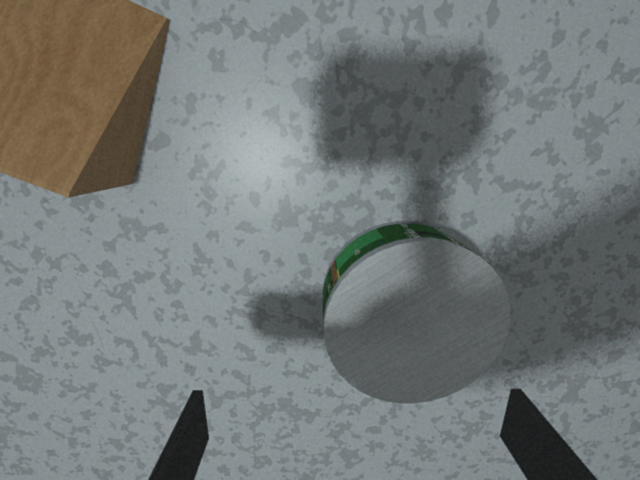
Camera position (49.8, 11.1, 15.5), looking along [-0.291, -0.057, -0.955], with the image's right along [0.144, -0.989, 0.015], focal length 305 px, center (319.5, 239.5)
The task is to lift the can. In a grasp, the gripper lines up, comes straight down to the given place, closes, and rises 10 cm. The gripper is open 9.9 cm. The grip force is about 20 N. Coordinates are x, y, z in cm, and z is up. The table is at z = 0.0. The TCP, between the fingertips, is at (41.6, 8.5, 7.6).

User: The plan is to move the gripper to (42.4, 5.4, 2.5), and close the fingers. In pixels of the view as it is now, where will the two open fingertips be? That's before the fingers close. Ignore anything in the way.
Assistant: (307, 319) and (508, 319)

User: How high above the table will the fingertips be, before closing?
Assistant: 2.5 cm

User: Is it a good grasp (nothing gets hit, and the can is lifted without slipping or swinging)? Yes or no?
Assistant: Yes

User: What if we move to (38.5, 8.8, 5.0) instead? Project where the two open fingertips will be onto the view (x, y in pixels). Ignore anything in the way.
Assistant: (219, 419) and (442, 417)

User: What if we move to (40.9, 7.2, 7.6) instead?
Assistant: (244, 435) and (534, 433)

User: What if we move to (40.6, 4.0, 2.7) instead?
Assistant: (330, 357) and (526, 356)

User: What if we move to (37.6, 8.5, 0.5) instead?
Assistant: (245, 365) and (411, 365)
